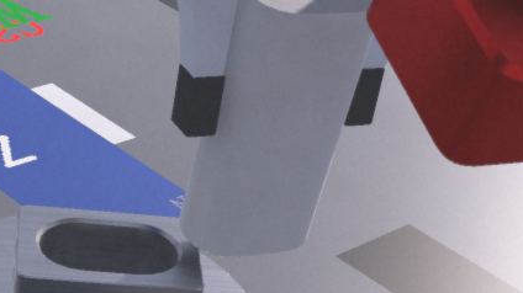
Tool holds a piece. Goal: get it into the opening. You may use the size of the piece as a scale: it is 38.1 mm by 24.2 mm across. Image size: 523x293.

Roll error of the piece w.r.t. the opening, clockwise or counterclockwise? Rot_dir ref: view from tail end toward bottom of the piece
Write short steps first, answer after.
Across its bottom, its midline runs from [186, 235] to [297, 224]
Matched to the opening, that would run from [181, 222] to [303, 237]
So it's rolled about 20° counterclockwise
Answer: counterclockwise

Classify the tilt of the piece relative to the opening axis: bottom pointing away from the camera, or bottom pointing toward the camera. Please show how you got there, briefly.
If it were straight, the piece would be seen about 59° from end-on
It's seen about 54° from end-on
Its tail end leans 59 - 54 = 5° toward the camera, so its bottom points away from the camera
Answer: away

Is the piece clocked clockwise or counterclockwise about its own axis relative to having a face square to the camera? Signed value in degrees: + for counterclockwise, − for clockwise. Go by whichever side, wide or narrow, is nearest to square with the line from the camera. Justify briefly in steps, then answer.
Across its bottom, its midline runs from [186, 235] to [297, 224]
Square to the camera, that would run from [182, 213] to [303, 247]
So it's rolled about 34° counterclockwise
Answer: 34

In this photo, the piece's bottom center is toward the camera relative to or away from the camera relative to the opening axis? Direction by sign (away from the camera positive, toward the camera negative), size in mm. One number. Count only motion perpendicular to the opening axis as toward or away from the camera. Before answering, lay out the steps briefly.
Bottom at [242, 230], opening at [109, 245]
Gap along the axis ≈ 4.4 mm
Pushed straight in, it lands at [240, 243]
Its miss has a component of 23.4 px away from the camera
Scale that way ≈ 1.9 px/mm
Offset = 23.4 / 1.9 = 12.3 mm
Answer: 12.3

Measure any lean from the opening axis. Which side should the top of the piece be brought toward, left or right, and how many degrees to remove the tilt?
Left, 4°

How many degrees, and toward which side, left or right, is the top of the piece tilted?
4 degrees, right

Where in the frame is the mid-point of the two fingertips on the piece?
[273, 122]

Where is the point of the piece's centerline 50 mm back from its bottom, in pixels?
[286, 78]

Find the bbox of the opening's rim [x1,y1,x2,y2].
[40, 219, 178, 272]

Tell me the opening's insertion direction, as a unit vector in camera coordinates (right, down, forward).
[-0.14, 0.80, 0.58]

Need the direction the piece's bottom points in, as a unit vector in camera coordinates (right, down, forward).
[-0.20, 0.73, 0.65]

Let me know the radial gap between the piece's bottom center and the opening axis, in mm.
37.9 mm
